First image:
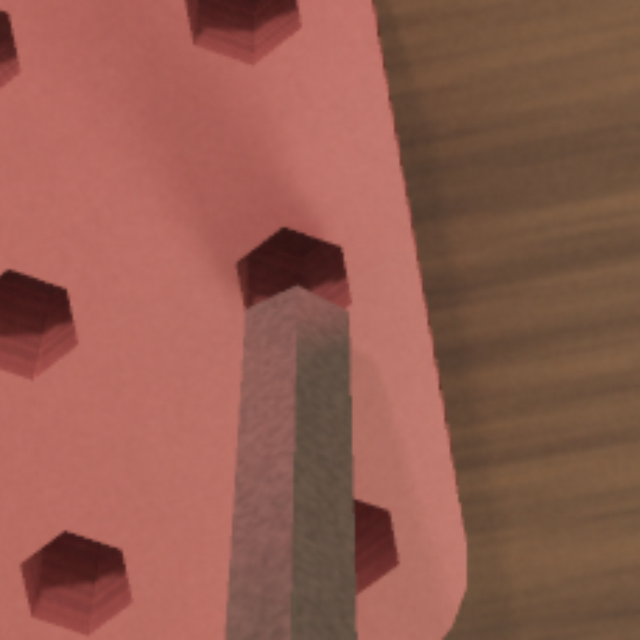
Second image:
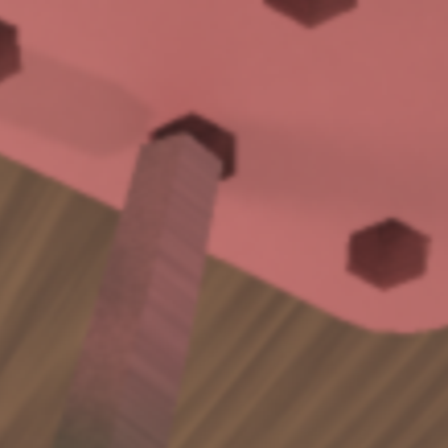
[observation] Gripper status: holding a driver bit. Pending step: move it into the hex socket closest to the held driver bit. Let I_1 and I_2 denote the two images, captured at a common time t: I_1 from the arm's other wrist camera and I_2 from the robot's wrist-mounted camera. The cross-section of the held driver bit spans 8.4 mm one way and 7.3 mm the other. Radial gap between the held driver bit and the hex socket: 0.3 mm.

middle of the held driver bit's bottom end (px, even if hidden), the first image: (297,330)
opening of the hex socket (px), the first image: (293,283)
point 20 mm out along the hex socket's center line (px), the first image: (297,485)
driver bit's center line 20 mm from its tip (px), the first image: (292,582)
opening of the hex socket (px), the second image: (192,153)
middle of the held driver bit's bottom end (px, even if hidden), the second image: (178,171)
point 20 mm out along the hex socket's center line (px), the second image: (181,300)
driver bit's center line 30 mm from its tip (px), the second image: (126,387)
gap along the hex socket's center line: 4 mm
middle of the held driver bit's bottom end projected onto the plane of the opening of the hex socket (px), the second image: (180,147)
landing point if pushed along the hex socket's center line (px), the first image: (296,299)
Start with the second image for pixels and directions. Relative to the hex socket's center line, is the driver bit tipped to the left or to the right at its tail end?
left
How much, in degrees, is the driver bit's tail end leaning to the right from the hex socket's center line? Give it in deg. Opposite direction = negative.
-4
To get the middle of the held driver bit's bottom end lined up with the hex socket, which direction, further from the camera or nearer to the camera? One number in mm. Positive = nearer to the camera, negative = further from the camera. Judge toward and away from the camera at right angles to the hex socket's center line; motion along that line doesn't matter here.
-1
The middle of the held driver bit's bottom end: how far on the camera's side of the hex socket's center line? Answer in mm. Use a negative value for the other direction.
1
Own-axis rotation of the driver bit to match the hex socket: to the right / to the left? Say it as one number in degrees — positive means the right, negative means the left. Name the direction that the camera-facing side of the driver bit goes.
-10
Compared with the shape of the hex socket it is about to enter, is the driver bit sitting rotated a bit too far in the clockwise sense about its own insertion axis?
Yes
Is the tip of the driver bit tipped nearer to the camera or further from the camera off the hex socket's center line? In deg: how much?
further, 5°
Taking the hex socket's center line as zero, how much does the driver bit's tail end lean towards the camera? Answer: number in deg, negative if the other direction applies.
5
